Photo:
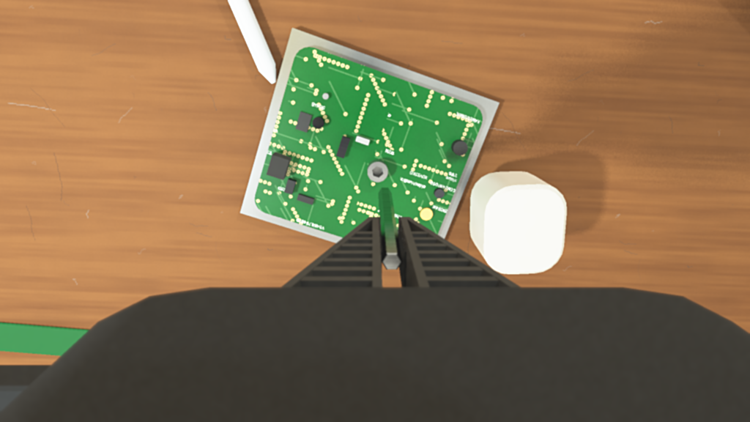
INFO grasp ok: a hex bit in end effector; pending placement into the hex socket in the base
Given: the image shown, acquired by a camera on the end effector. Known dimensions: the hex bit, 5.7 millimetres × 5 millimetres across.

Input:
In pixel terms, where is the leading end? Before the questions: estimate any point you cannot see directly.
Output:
(384, 193)
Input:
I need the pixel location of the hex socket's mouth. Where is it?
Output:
(377, 172)
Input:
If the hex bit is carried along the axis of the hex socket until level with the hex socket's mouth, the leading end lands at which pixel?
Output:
(380, 172)
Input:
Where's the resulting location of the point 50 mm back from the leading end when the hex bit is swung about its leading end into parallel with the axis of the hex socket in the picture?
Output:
(392, 228)
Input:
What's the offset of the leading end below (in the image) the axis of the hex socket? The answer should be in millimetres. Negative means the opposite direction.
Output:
0.4
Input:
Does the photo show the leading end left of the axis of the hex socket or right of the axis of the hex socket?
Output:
right
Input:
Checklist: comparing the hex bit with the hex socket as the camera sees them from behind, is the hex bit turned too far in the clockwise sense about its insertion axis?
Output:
No
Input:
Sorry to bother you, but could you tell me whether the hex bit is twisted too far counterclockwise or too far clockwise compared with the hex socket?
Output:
Counterclockwise
